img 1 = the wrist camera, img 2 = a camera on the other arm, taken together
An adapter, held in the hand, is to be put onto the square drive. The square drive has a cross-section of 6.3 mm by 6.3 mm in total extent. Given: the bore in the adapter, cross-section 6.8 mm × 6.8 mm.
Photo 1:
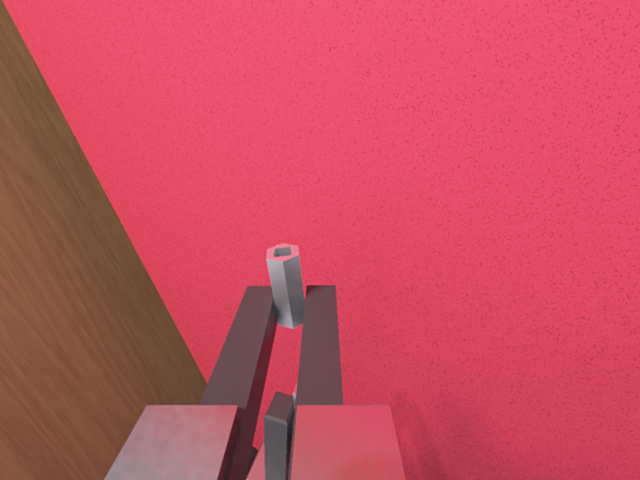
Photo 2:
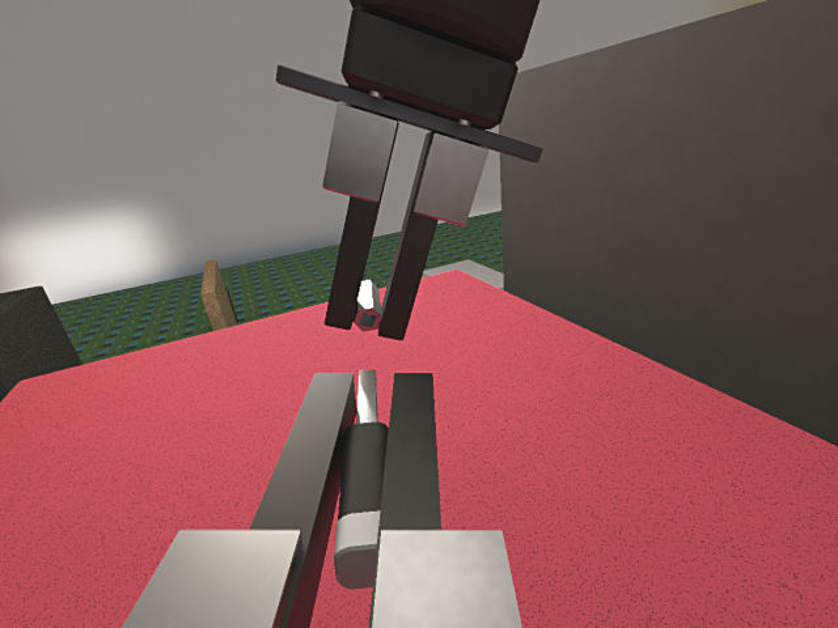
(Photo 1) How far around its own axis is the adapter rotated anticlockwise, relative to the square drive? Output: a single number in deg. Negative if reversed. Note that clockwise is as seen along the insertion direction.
23
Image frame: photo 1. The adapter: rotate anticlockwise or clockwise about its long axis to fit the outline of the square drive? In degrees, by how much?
23° clockwise
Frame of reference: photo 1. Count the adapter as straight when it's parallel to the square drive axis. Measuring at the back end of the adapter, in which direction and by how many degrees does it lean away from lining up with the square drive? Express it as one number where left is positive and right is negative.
+2°
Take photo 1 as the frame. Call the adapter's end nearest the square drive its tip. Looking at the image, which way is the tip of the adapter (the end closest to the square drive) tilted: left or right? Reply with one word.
right
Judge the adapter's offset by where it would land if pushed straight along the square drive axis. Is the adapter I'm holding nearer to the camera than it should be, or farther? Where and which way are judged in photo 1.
It's nearer than it should be.
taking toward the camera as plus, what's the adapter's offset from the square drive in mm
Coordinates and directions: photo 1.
+1.3 mm
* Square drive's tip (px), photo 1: (300, 389)
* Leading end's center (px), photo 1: (292, 317)
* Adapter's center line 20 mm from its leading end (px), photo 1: (286, 279)
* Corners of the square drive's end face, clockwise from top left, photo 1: (296, 382), (308, 385), (304, 396), (292, 393)
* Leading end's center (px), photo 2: (367, 320)
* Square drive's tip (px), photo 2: (367, 377)
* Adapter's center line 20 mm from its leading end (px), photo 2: (366, 301)
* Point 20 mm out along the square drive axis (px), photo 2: (367, 350)
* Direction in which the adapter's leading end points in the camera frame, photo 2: [0.14, 0.46, -0.88]
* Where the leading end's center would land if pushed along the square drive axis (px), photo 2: (367, 373)
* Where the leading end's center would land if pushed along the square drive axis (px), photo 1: (299, 391)
